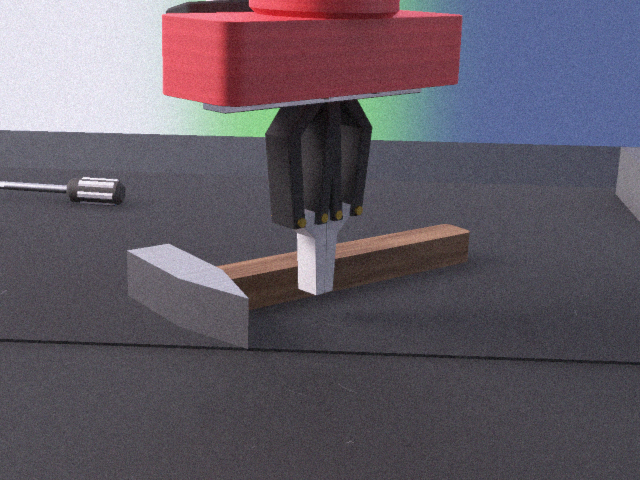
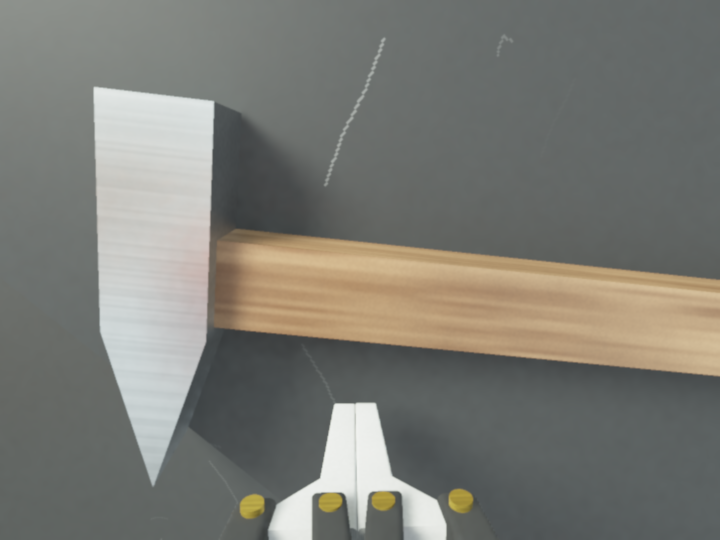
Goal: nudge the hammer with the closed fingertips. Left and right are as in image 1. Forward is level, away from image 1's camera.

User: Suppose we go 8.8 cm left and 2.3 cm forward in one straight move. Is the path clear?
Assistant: No
